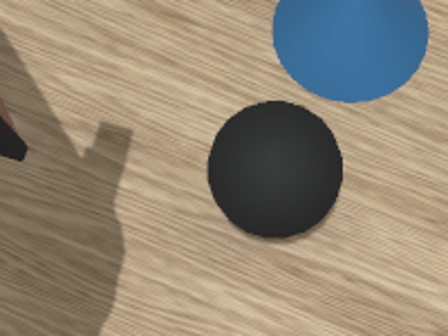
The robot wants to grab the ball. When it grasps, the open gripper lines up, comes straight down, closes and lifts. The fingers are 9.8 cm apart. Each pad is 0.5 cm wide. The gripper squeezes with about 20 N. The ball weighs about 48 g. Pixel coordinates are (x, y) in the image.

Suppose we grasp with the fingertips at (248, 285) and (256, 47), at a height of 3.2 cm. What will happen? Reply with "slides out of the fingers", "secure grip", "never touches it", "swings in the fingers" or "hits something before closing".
secure grip
